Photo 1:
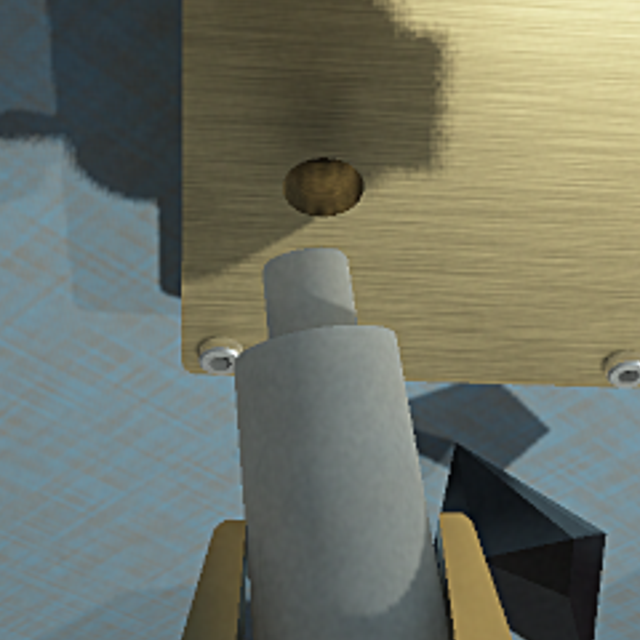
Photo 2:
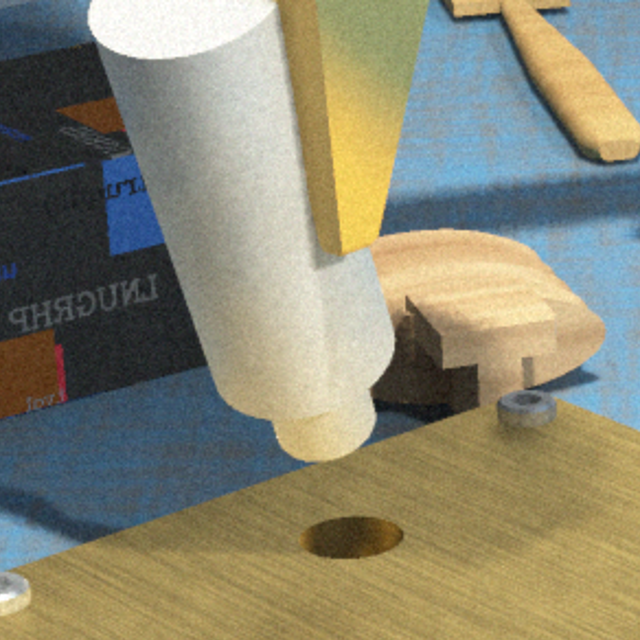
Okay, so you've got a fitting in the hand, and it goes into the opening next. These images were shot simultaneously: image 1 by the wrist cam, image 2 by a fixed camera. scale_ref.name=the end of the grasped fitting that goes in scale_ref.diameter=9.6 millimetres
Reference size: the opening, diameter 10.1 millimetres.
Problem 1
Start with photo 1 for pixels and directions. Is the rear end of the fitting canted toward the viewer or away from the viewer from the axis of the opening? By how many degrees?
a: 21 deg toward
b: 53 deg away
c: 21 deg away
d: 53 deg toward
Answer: c
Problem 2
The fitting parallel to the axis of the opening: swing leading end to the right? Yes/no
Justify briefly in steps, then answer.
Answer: Leading end at (304, 262)
30 mm back along its center line: (345, 593)
If it were straight, that would be at (299, 561)
The difference has a component of 47.6 px to the right
At about 11.47 px/mm, that's 47.6 / 11.47 = 4.1 mm
Its rear end leans asin(4.1 / 30) = 8° that way, so its leading end points to the left
So: yes
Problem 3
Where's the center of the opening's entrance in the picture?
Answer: (323, 188)
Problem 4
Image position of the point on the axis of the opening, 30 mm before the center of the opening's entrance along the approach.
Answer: (324, 429)
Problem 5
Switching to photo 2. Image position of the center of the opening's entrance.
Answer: (351, 537)
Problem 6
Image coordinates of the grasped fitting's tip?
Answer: (327, 428)
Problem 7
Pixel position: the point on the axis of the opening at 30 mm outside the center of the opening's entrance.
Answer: (332, 240)
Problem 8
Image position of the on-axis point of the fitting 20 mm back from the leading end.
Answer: (276, 269)
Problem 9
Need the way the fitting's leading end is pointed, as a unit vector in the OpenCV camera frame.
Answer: [0.19, 0.70, 0.69]
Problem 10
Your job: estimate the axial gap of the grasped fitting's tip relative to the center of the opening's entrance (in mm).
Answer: 10.8
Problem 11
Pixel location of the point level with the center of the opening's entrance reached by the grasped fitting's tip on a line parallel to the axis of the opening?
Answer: (334, 532)
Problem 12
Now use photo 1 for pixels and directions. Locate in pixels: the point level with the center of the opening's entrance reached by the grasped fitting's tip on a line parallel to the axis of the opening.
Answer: (305, 189)
